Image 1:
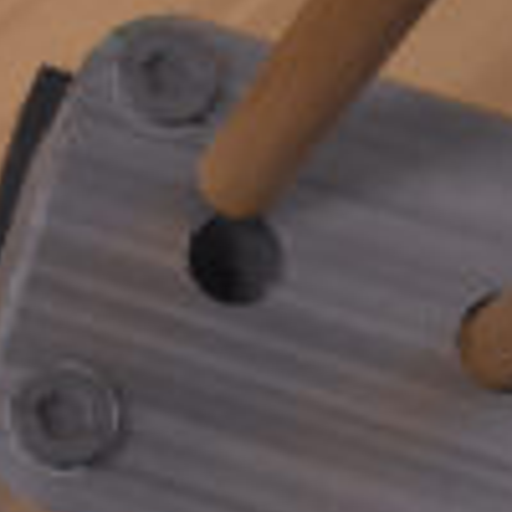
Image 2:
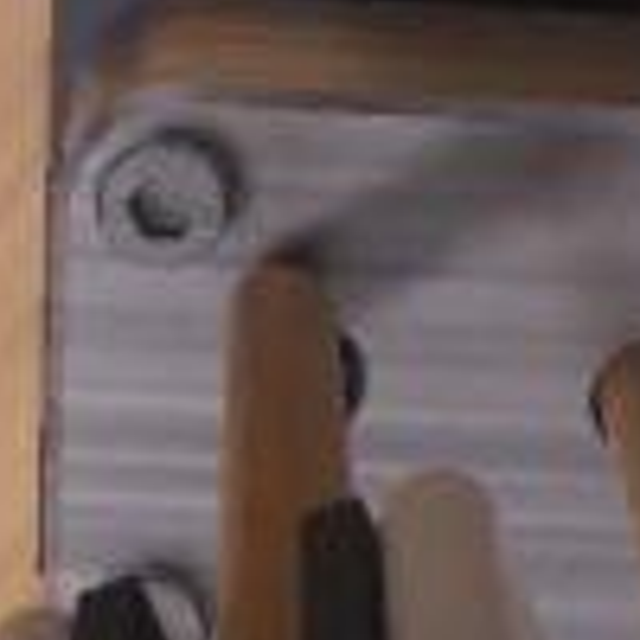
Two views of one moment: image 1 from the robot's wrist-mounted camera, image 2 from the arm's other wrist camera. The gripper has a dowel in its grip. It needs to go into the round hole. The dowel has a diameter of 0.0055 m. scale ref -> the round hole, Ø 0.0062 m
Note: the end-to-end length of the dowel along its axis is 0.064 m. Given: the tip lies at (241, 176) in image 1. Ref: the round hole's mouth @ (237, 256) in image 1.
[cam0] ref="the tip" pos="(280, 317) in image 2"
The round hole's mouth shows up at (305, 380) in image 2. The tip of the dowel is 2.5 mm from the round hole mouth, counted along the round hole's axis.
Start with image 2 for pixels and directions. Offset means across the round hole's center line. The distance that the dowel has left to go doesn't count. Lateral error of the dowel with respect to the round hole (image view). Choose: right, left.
Left

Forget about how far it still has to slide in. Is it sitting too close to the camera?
Yes

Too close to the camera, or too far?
Too close.

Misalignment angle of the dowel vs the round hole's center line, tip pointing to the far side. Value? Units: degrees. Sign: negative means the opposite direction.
4

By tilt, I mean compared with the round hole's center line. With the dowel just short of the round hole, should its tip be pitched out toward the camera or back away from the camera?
Out toward the camera

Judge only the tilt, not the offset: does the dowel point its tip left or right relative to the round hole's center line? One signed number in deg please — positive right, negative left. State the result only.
0
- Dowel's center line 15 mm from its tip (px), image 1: (309, 81)
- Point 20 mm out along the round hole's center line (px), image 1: (324, 160)
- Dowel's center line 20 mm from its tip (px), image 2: (285, 441)
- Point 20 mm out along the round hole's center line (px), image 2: (312, 536)
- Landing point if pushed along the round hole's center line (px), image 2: (280, 301)
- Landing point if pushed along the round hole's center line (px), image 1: (232, 188)

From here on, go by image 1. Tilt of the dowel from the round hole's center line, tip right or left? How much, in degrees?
1° left
